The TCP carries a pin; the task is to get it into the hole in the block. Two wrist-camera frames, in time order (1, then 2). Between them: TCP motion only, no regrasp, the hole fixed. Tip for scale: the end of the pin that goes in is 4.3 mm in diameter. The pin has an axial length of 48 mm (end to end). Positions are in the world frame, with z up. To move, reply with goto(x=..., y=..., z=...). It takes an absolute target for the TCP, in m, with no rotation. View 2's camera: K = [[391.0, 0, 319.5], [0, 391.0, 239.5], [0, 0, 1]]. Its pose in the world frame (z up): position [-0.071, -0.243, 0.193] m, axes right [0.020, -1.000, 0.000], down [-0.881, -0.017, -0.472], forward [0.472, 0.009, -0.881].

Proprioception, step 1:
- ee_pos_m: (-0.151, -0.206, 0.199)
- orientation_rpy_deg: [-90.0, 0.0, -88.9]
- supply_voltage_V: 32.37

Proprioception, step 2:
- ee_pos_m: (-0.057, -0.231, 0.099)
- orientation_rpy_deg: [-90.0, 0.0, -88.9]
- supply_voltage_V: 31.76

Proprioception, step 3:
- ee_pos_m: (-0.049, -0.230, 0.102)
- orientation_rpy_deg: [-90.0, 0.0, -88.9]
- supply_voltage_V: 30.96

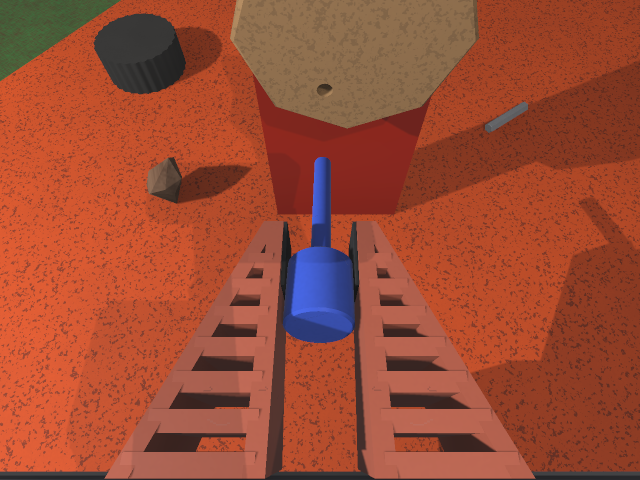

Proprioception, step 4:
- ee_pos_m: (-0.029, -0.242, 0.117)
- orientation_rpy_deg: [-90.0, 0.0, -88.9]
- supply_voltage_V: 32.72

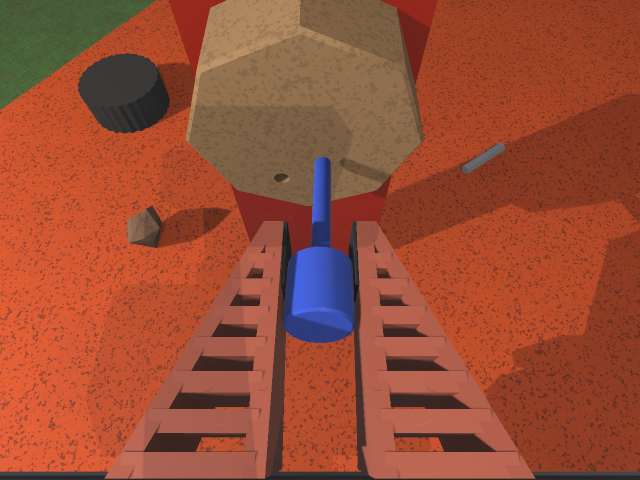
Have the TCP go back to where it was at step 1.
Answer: goto(x=-0.151, y=-0.206, z=0.199)
